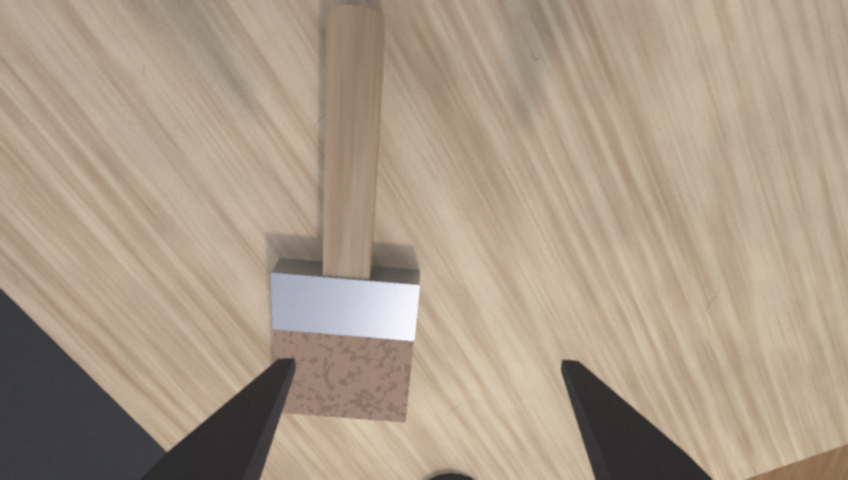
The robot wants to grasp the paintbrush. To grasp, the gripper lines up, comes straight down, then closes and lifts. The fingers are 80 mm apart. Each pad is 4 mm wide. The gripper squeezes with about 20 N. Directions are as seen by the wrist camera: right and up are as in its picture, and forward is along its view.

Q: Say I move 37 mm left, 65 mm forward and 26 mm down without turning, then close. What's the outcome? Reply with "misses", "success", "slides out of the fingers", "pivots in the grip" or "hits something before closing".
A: misses

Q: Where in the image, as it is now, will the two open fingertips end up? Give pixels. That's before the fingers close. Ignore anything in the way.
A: (247, 387) and (434, 388)

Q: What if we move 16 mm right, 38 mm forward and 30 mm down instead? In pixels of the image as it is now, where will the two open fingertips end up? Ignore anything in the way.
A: (363, 418) and (577, 419)
